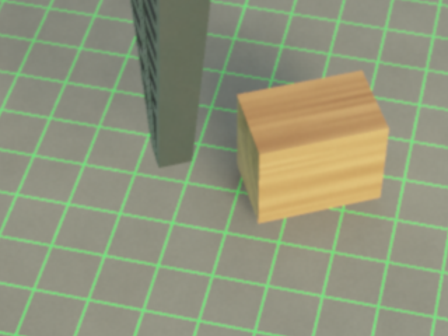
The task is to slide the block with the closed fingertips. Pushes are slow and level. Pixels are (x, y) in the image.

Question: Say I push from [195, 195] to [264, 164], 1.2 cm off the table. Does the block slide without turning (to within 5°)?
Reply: Yes.
